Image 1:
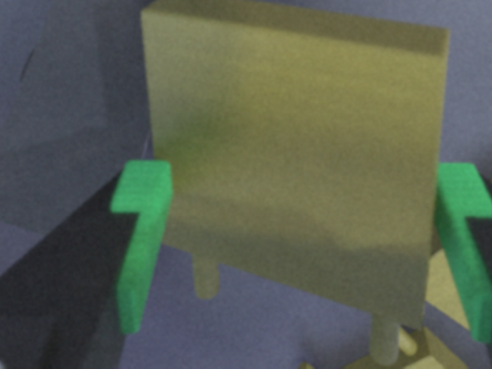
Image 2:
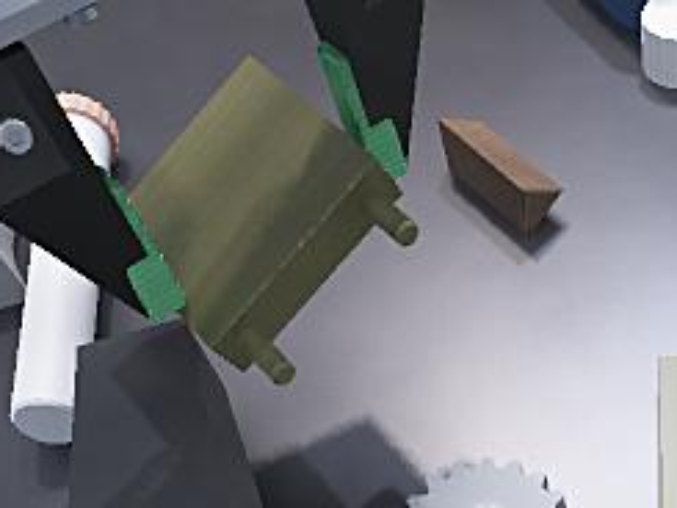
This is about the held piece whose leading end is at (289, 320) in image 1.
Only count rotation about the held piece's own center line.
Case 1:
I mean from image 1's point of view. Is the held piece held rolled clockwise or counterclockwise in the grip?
clockwise

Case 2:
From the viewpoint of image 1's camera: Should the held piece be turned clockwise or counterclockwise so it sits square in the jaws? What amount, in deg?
19.8° counterclockwise

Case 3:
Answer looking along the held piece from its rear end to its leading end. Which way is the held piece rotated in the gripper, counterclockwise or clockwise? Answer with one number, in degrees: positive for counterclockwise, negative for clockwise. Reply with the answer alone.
-19.8
